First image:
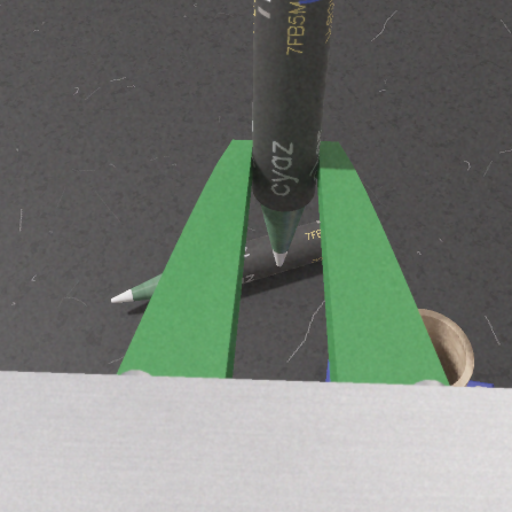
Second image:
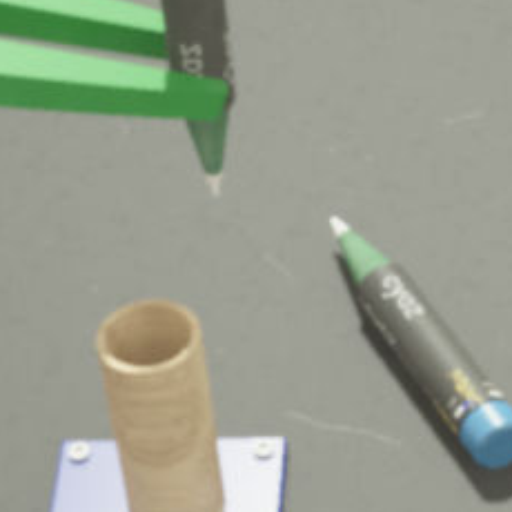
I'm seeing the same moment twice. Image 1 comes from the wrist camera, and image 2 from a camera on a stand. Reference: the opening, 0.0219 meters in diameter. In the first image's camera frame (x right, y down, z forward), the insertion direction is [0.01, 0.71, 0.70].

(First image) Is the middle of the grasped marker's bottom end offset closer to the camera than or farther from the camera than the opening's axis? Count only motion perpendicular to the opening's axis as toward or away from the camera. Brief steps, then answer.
The first image: bottom at x=279, y=264, opening at x=424, y=351
The second image: bottom at x=215, y=193, opening at x=148, y=335
Let g be the gap along the axis, d the offset away from the first image's camera, and s the offset to the right in the first image
s ≈ -42.2 mm
In the first image it looks 7.3 mm out along the axis: 0.51 g + 0.84 d + 0.18 s = 7.3
In the second image it looks 32.7 mm out along the axis: 0.72 g - 0.2 d - 0.66 s = 32.7
Solving: g = 10.0 mm, d = 11.7 mm
Answer: Farther

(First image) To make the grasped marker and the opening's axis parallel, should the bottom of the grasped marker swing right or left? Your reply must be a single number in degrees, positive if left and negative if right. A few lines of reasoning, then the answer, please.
Bottom at x=279, y=264
50 mm back along its center line: x=286, y=134
If it were straight, that would be at x=283, y=137
The difference has a component of 2.4 px right
At about 4.32 px/mm, that's 2.4 / 4.32 = 0.6 mm
Its top leans asin(0.6 / 50) = 1° that way, so its bottom points left
Answer: -1

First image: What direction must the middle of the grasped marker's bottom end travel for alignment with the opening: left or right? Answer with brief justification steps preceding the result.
Bottom at x=279, y=264, opening at x=424, y=351
Gap along the axis ≈ 9.9 mm
Pushed straight in, it lands at x=278, y=284
Its miss has a component of 154.4 px left
Scale that way ≈ 3.66 px/mm
Offset = 154.4 / 3.66 = 42.2 mm
Answer: Right

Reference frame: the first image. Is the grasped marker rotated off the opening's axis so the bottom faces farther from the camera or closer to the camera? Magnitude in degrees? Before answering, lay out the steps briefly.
If it were straight, the grasped marker would be seen about 35° from end-on
It's seen about 36° from end-on
Its top leans 36 - 35 = 1° farther from the camera, so its bottom points closer to the camera
Answer: 1° closer
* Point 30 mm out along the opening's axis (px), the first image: x=444, y=288
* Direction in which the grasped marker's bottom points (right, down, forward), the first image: [-0.01, 0.73, 0.69]
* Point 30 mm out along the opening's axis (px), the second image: x=132, y=246
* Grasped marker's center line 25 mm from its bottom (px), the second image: x=207, y=119
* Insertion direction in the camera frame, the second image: [0.08, 0.76, 0.64]
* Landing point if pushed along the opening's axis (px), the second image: x=220, y=222

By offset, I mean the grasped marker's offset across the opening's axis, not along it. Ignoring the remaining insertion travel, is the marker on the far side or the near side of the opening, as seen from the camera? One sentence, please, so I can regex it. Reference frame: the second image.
It is on the far side.

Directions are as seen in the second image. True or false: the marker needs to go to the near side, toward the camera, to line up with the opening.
True
